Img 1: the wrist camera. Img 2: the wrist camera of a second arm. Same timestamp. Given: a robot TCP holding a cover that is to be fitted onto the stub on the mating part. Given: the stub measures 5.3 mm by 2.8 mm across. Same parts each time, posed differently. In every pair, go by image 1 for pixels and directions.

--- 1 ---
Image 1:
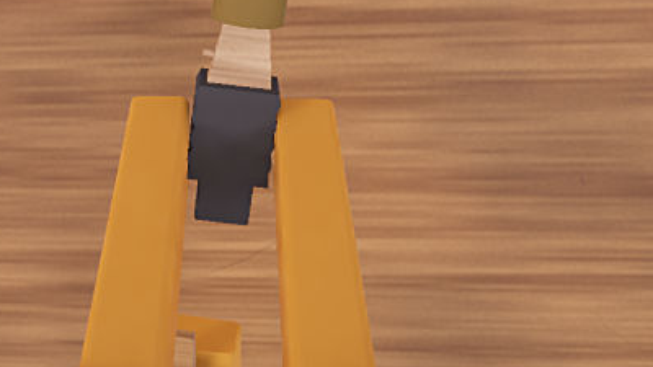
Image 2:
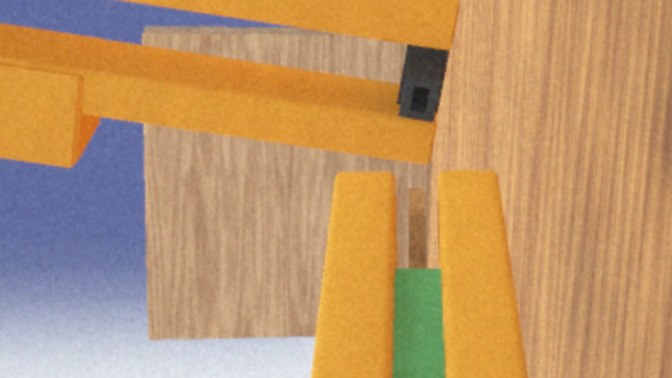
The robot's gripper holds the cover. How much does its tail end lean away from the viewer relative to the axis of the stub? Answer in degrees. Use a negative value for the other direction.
4
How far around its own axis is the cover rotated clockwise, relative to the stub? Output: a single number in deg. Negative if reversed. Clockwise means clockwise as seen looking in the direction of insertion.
-10
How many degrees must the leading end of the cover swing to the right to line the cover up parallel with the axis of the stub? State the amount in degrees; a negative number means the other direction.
6
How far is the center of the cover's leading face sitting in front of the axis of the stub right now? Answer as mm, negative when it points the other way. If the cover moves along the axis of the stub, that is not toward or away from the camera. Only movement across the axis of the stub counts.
0.7
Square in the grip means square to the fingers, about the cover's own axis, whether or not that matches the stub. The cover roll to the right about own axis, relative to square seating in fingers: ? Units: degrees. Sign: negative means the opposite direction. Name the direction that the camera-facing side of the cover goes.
0
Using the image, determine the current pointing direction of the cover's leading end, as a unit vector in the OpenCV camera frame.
[-0.12, 0.96, 0.26]
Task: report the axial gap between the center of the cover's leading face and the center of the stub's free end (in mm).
26.6 mm

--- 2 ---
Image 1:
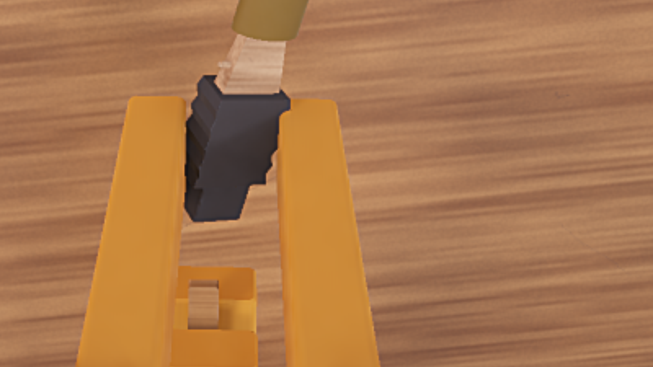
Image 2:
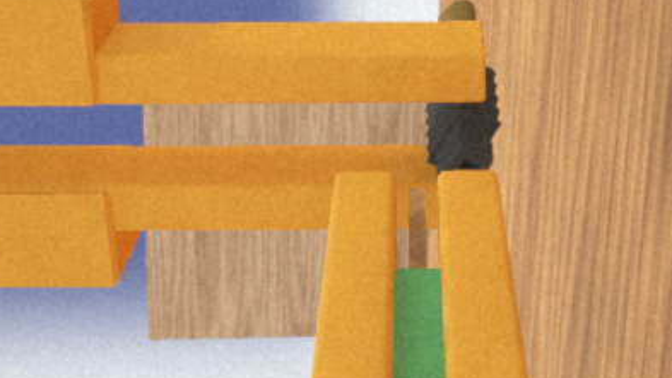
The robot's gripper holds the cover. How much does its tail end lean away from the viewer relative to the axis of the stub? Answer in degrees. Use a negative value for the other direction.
0
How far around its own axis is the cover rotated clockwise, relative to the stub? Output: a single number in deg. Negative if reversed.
-26
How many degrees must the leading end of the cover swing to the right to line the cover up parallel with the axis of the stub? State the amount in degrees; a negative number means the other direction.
14
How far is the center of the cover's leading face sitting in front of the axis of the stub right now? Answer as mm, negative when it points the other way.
-9.0
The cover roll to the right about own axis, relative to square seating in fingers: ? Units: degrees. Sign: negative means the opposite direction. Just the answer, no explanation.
26
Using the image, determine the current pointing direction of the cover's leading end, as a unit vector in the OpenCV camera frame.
[-0.26, 0.91, 0.33]
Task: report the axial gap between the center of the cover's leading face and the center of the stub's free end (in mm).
8.9 mm
